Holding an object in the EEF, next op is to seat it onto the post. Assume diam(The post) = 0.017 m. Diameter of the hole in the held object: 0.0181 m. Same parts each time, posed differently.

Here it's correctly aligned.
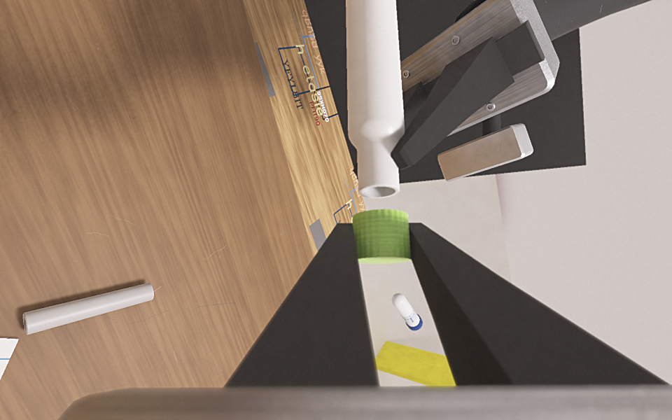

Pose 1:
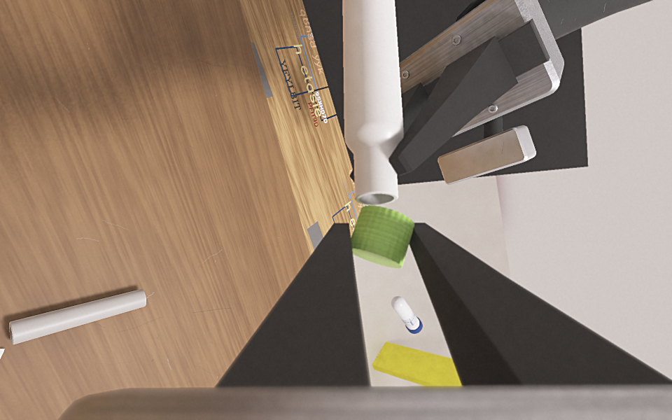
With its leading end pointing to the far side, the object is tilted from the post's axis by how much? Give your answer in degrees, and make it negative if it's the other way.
4
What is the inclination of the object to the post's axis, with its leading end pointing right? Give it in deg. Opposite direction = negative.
19
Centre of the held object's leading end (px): (387, 217)
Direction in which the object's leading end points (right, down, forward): [0.33, -0.91, 0.26]

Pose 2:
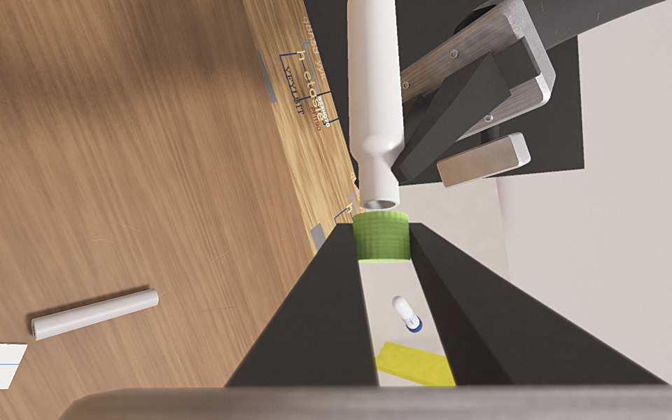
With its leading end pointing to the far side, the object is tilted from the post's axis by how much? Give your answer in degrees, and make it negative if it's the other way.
-2
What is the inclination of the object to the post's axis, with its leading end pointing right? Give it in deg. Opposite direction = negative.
0
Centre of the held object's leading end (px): (379, 216)
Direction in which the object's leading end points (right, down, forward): [0.00, -0.97, 0.23]

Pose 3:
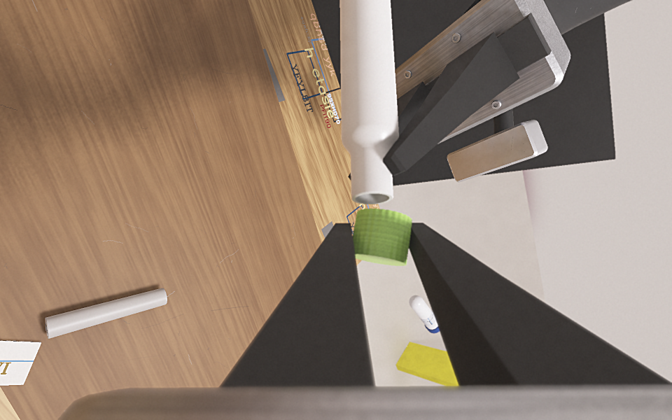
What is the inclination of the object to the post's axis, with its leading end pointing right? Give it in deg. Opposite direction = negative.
11
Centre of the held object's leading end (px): (384, 216)
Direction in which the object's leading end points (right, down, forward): [0.18, -0.95, 0.25]

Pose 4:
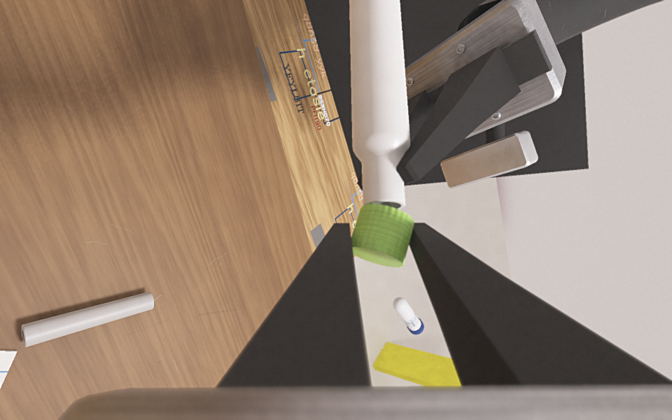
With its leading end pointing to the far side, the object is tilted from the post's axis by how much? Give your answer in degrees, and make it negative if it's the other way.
7
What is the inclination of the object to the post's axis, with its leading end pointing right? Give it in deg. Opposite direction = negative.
17
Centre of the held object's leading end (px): (386, 216)
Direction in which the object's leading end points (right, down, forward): [0.31, -0.90, 0.32]

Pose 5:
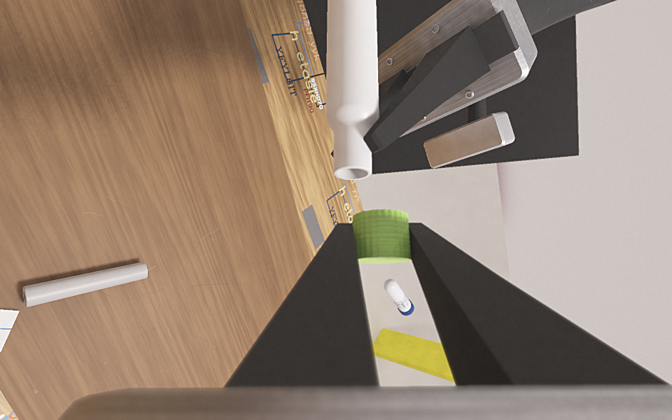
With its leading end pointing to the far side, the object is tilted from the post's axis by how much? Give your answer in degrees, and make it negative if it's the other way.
2
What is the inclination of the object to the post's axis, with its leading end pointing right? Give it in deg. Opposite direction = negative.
-1
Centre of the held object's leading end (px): (379, 216)
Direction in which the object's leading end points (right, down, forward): [-0.01, -0.96, 0.27]

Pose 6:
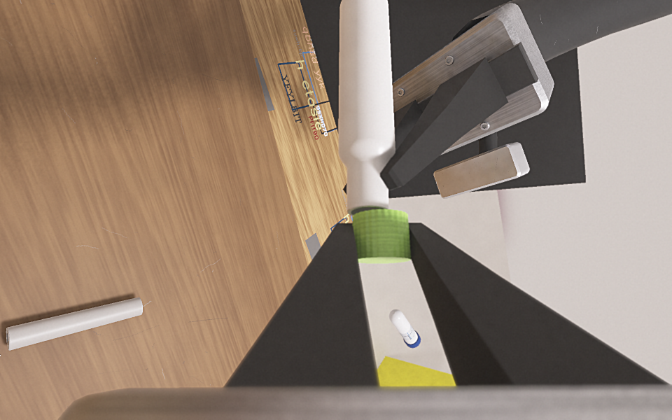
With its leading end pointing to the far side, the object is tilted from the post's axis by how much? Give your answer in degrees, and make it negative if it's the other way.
-2
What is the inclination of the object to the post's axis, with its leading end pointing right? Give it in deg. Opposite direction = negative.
-1
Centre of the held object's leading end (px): (379, 216)
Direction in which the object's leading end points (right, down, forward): [-0.01, -0.96, 0.27]

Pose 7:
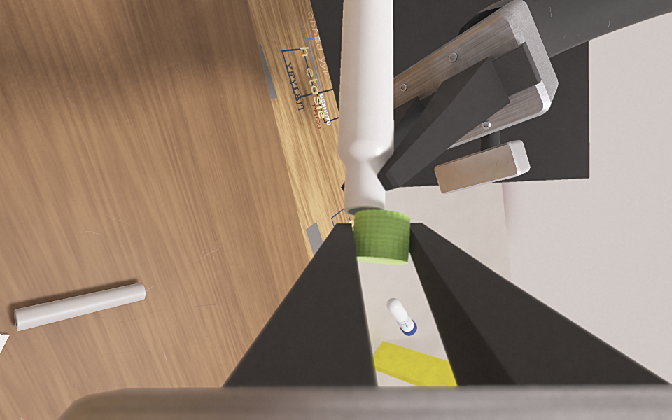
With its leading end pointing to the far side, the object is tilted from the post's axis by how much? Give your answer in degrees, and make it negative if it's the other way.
0
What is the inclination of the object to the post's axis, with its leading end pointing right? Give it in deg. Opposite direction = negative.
3
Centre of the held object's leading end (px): (382, 216)
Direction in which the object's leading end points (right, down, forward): [0.10, -0.96, 0.25]
